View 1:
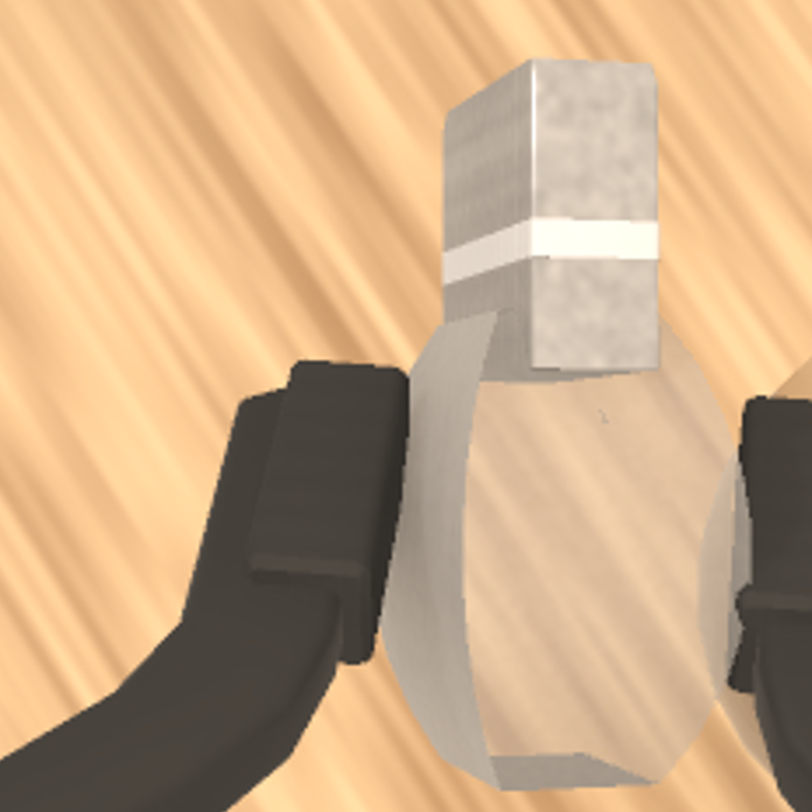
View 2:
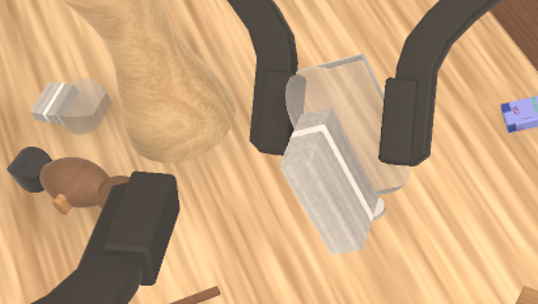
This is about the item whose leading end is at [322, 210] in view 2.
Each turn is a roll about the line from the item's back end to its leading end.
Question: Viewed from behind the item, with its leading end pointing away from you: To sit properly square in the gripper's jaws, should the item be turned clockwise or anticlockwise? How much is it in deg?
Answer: 16° anticlockwise
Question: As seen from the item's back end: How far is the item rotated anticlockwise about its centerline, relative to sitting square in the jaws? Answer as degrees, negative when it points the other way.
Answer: -16
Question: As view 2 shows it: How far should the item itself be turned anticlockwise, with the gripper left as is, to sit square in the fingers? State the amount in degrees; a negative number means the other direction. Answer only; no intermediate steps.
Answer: -16
